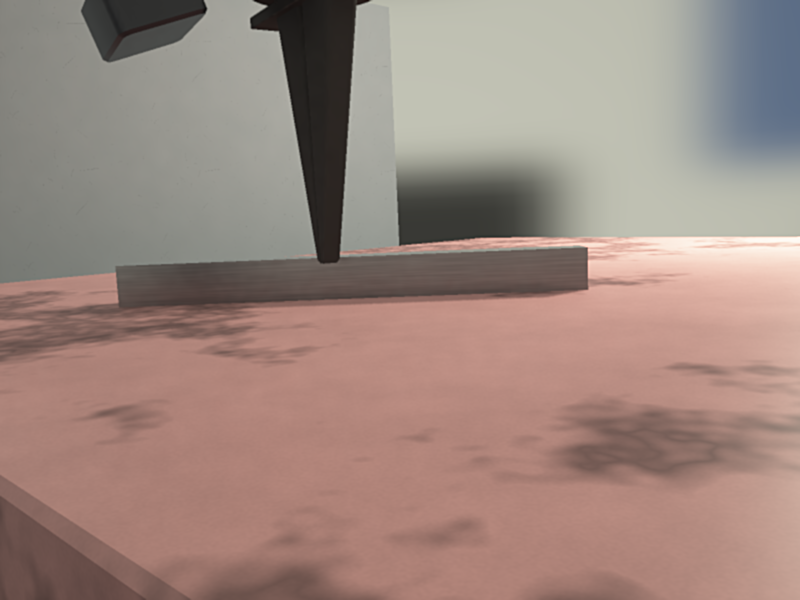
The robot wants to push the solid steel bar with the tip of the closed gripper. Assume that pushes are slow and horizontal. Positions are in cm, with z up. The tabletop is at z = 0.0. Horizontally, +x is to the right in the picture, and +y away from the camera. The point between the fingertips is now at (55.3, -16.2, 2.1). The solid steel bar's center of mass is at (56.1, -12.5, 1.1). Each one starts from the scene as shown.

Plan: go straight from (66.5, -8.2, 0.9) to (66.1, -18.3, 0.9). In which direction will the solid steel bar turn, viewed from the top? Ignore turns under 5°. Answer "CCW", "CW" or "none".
CW

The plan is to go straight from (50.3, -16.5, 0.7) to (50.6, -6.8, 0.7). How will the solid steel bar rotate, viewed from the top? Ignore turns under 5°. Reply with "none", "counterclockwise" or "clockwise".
clockwise

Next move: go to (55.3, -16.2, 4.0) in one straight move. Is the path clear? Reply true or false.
true

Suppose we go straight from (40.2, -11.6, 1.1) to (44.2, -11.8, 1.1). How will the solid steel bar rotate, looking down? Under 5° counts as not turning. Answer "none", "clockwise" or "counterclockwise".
none

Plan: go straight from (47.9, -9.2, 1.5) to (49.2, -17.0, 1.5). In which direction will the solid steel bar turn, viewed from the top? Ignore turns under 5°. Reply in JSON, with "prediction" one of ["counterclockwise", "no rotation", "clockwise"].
{"prediction": "counterclockwise"}

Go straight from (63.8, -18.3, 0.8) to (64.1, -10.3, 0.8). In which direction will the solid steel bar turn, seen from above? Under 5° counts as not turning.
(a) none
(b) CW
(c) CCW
c

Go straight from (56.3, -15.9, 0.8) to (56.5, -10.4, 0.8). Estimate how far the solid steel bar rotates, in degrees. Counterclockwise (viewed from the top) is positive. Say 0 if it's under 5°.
17

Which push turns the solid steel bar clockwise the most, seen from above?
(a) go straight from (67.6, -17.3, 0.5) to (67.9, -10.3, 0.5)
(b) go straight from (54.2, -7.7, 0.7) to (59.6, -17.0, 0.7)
(b)
